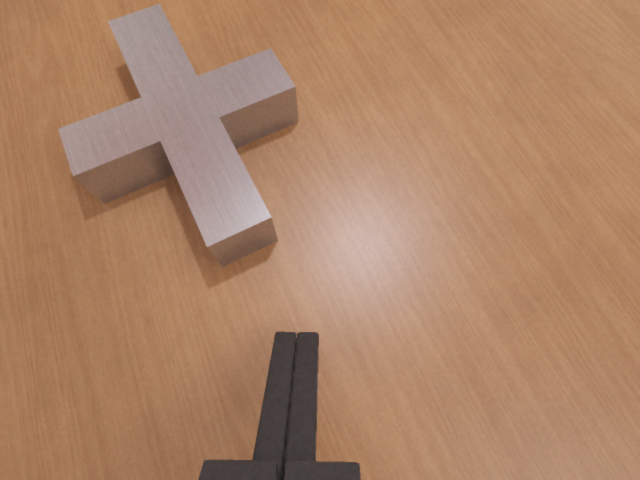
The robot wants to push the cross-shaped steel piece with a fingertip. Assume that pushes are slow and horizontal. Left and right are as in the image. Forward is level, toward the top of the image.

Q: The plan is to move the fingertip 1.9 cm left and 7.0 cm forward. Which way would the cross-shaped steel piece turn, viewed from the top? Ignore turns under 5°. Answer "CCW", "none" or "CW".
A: CCW

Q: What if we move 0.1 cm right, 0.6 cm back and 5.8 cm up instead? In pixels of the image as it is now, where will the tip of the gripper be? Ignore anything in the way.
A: (287, 337)

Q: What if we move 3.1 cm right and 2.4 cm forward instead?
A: (375, 281)

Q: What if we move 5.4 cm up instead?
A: (284, 314)
